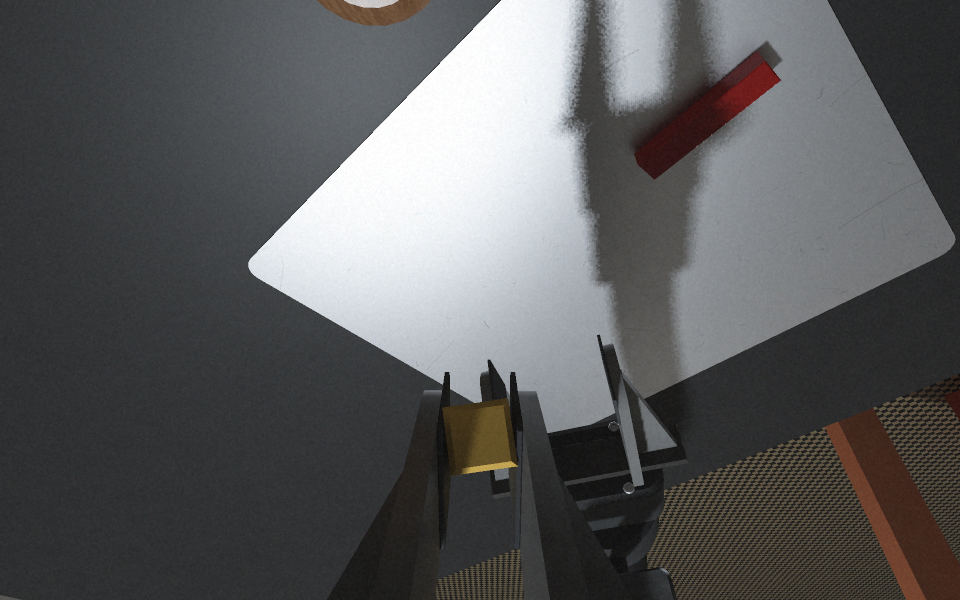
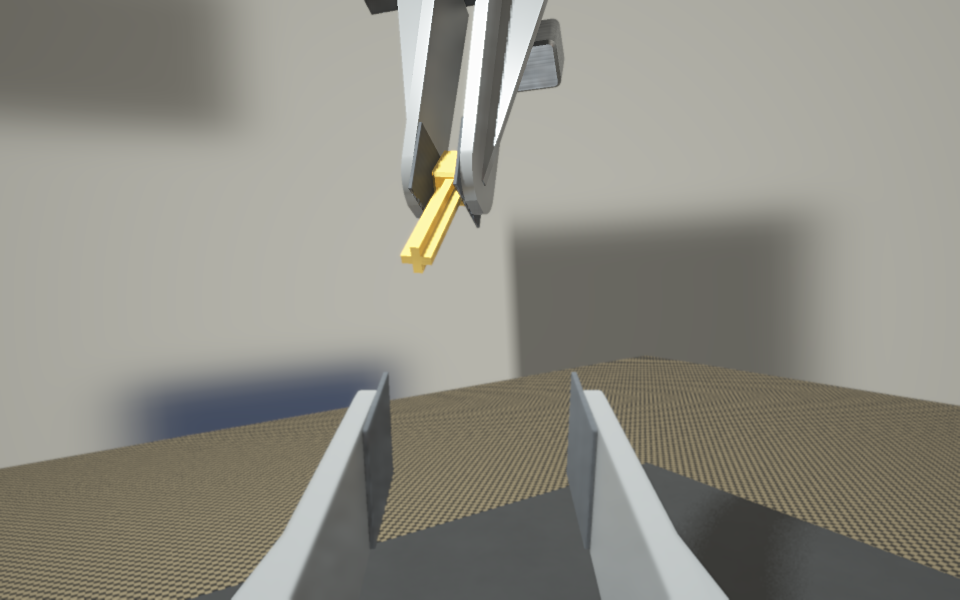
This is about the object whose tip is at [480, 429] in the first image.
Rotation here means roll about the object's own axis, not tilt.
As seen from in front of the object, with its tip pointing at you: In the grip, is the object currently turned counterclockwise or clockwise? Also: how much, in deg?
clockwise, 8 degrees
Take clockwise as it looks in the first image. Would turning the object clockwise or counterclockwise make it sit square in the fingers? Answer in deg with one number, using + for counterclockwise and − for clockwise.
-8
